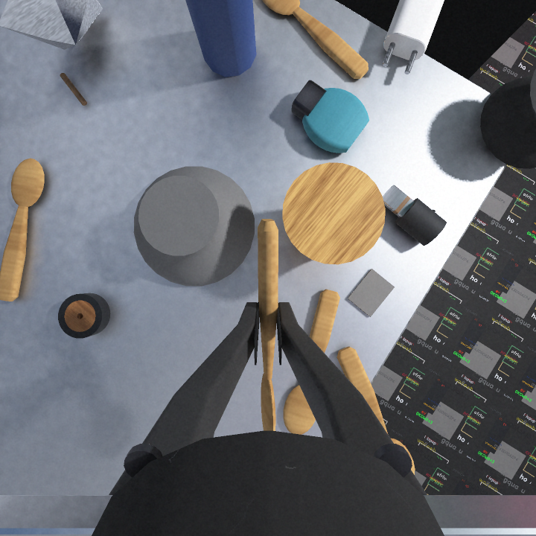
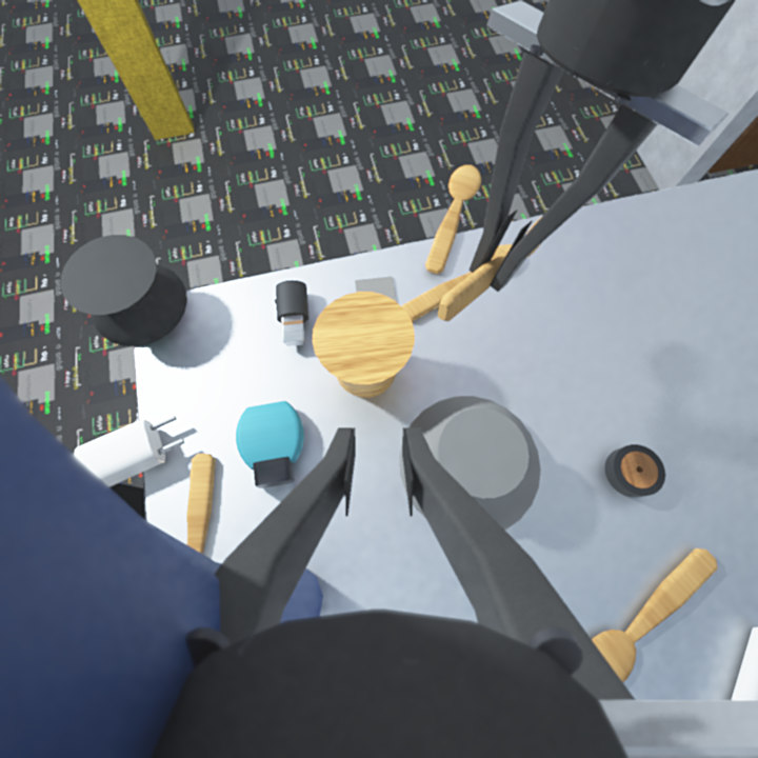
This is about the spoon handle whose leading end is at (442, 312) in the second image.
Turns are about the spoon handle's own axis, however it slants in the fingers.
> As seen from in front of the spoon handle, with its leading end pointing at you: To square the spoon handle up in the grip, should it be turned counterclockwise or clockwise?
clockwise
